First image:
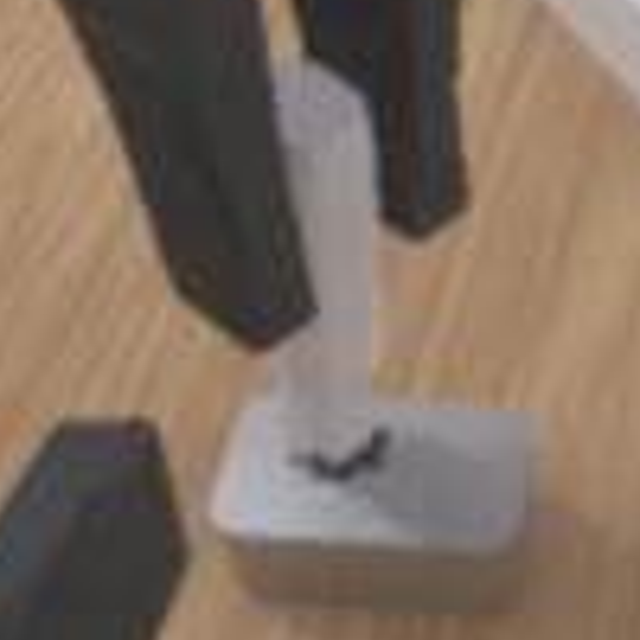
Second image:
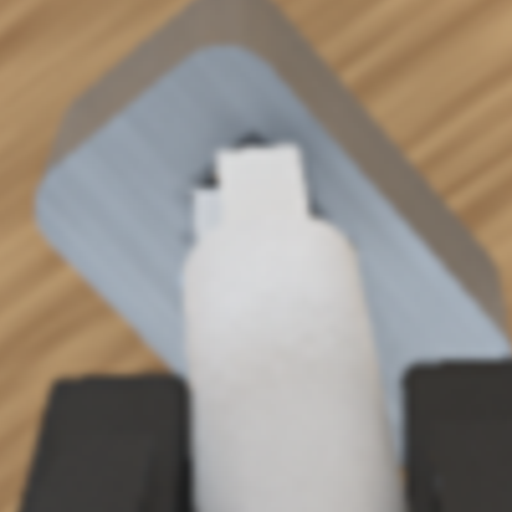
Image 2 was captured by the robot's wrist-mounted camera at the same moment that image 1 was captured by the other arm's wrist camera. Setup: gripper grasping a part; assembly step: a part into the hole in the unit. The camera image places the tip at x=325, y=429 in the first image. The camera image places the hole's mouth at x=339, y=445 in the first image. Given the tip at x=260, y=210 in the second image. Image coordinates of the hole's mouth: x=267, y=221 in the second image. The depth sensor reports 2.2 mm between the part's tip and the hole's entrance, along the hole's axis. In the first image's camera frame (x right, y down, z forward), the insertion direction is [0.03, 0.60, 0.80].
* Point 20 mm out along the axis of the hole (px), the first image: x=313, y=345
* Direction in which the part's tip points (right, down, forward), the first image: [-0.08, 0.61, 0.79]
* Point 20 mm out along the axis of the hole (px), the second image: x=259, y=331
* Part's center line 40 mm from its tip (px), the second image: x=296, y=494
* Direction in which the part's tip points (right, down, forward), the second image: [-0.08, -0.60, 0.79]
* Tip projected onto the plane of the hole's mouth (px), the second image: x=261, y=199
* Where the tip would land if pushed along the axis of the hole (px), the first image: x=327, y=439
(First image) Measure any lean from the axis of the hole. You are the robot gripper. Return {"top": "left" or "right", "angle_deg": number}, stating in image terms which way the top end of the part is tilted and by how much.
{"top": "right", "angle_deg": 6.4}
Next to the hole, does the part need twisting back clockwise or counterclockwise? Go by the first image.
counterclockwise
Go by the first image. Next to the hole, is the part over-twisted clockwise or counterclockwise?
clockwise
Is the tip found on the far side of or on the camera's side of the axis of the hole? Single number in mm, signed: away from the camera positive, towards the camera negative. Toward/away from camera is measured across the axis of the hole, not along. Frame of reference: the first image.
1.5
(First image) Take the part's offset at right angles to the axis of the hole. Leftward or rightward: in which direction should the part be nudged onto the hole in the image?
Rightward
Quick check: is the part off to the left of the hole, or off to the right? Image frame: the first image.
It's off to the left.
